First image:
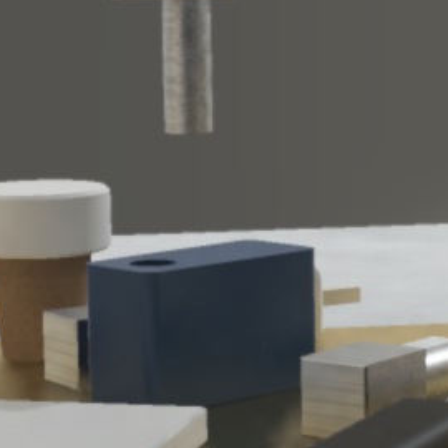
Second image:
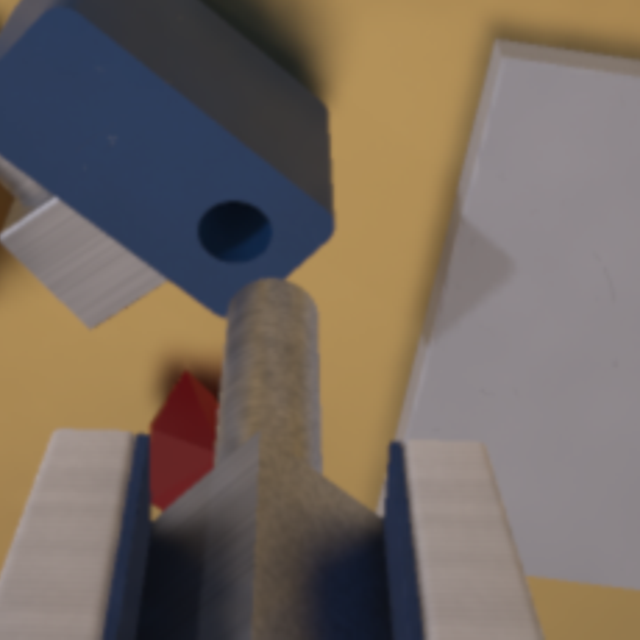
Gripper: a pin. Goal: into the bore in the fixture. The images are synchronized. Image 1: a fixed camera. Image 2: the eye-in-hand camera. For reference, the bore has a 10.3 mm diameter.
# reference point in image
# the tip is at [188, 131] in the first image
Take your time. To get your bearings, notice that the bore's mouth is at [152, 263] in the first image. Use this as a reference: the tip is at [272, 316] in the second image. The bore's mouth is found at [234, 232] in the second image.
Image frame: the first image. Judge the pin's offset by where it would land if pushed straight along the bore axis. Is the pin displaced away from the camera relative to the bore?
No
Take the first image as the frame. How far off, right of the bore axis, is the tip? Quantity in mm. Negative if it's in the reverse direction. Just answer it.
8
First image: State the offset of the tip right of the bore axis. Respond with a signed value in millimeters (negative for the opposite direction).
8
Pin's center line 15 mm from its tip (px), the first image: [187, 60]
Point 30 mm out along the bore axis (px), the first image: [149, 124]
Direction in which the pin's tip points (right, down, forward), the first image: [0.02, 0.99, 0.16]
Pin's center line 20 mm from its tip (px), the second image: [268, 455]
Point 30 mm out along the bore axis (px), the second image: [221, 389]
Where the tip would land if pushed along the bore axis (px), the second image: [276, 175]
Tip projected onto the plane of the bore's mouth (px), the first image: [192, 266]
